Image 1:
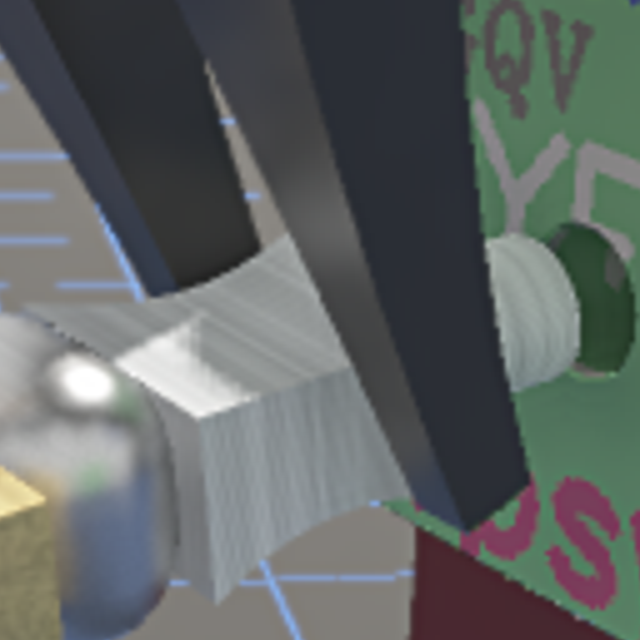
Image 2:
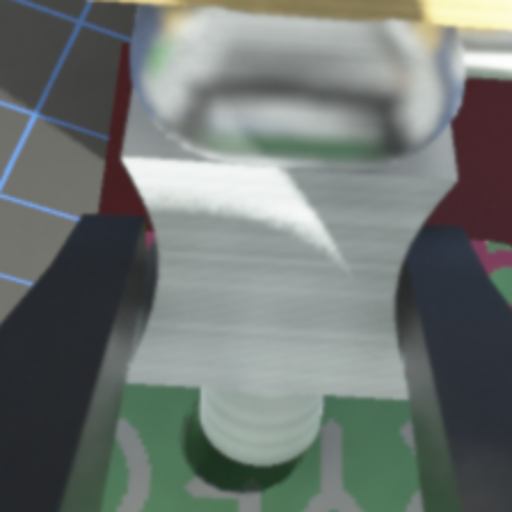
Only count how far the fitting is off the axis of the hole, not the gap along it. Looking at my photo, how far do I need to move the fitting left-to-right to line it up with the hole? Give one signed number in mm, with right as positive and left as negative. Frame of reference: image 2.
-1.4 mm
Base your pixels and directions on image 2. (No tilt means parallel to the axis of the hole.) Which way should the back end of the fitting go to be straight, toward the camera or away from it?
Toward the camera, by 8°.
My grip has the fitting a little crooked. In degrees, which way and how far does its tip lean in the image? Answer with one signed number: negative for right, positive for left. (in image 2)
3°
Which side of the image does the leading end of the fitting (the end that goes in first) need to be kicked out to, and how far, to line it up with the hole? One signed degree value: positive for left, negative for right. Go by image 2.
-3°
